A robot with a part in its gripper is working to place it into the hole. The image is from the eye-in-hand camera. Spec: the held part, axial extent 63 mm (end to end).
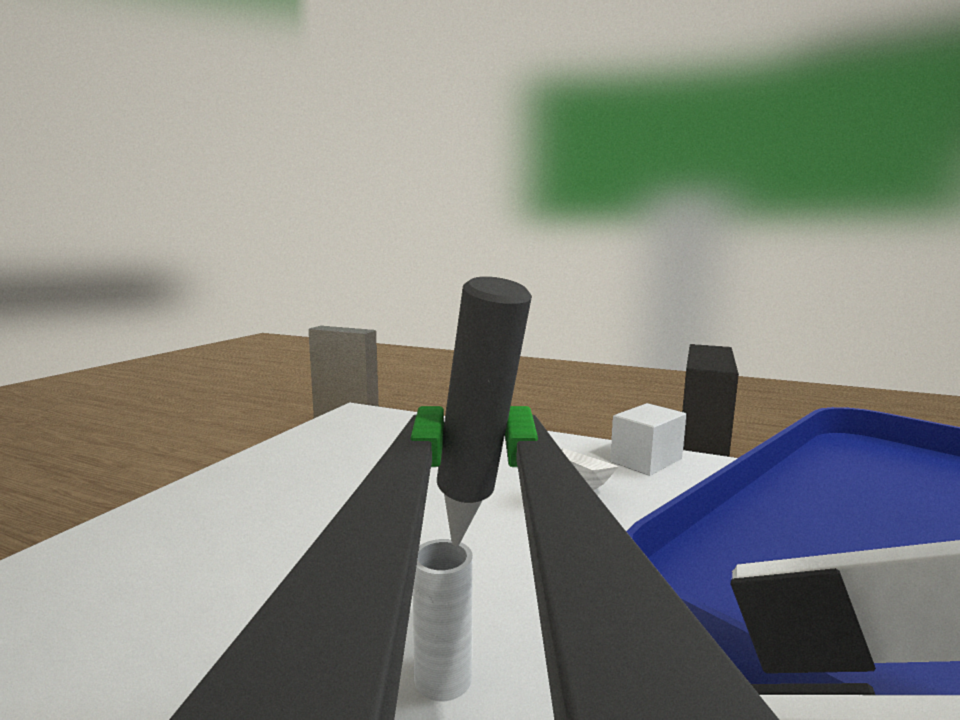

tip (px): (455, 542)
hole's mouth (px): (442, 555)
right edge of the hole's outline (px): (466, 555)
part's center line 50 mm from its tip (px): (487, 349)
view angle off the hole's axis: 57°
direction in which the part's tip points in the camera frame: [-0.14, 0.90, 0.42]
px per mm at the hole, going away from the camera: 2.4
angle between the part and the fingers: 82°
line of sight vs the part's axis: 46°
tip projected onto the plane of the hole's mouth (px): (455, 561)
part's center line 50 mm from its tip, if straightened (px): (455, 331)
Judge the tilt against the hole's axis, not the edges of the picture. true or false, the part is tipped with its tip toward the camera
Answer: false
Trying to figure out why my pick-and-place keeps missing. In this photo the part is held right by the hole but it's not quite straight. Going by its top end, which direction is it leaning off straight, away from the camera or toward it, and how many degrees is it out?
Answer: Toward the camera, 13°
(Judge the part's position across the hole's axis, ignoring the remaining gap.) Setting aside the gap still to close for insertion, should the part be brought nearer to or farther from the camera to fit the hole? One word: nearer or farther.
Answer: farther
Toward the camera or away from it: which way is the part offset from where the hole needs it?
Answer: Toward
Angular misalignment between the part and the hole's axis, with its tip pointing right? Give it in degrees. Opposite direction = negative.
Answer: -7
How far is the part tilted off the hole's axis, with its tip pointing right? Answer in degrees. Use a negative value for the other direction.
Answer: -7
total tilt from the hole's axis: 15°
